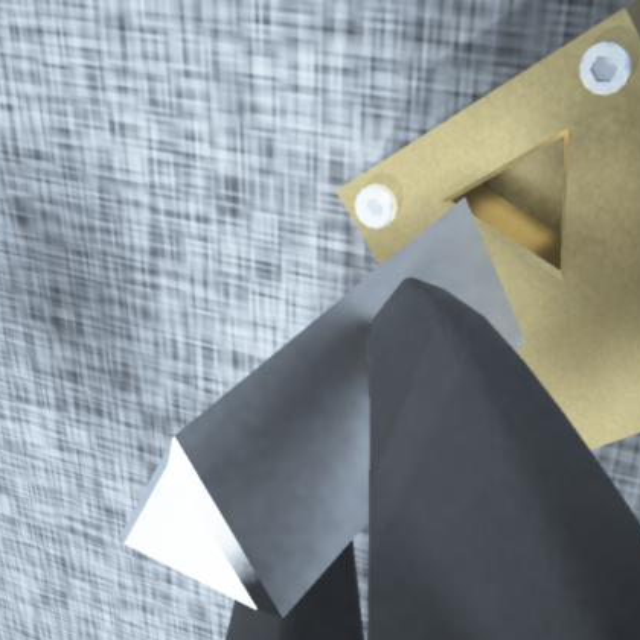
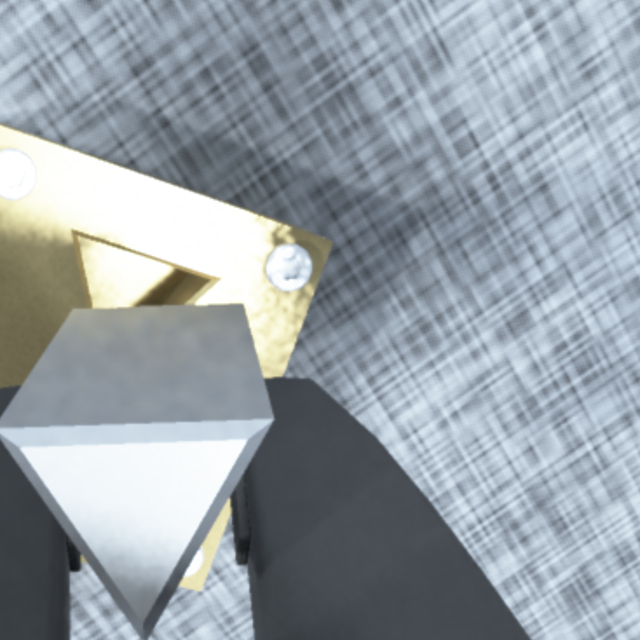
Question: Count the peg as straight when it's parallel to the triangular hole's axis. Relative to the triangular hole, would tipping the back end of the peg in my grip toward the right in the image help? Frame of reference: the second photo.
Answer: Yes
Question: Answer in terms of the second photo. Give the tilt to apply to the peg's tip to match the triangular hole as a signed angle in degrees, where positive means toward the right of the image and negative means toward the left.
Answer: -11°
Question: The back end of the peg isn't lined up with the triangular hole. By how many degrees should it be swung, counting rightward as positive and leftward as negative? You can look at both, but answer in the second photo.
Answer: +11°
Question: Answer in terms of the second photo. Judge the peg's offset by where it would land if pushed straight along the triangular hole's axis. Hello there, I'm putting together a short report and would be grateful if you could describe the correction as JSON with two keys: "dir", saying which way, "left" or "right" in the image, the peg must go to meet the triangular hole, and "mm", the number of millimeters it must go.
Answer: {"dir": "right", "mm": 0.7}
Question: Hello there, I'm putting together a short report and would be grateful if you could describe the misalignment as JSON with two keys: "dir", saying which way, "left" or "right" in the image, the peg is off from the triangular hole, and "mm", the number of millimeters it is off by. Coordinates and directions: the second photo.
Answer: {"dir": "left", "mm": 0.7}
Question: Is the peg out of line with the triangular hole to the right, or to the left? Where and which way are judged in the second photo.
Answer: left
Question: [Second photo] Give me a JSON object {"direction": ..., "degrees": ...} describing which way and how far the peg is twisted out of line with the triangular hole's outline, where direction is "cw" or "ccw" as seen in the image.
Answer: {"direction": "ccw", "degrees": 21}
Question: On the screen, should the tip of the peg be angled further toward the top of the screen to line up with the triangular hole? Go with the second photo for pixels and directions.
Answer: Yes
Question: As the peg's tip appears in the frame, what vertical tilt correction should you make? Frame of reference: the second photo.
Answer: Tip tilted up
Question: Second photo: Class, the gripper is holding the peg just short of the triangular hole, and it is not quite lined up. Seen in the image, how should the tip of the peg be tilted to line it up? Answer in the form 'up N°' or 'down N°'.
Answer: up 2°
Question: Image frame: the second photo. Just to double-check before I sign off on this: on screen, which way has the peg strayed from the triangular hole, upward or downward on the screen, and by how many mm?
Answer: Downward, 1.0 mm
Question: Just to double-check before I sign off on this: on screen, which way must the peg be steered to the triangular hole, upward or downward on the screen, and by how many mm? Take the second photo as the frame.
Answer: Upward, 1.0 mm
